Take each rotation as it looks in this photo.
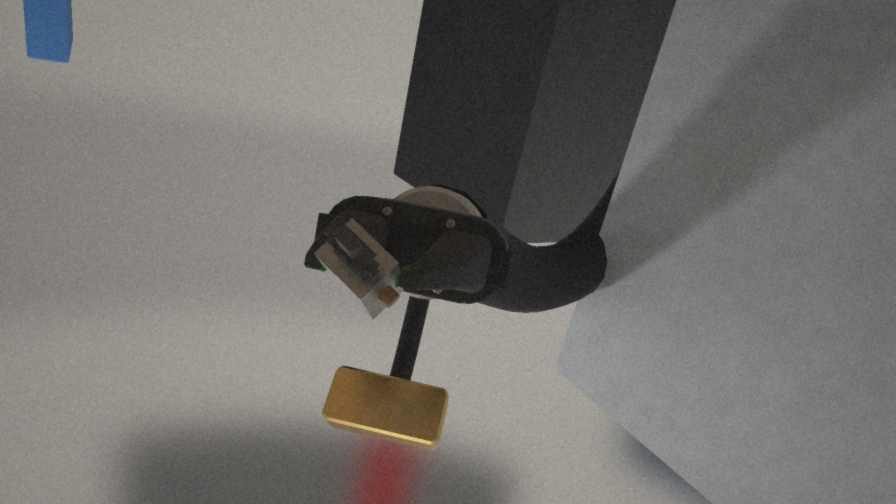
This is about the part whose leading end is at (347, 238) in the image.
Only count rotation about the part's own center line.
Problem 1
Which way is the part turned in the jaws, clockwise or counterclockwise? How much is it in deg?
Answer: Clockwise, 31 degrees
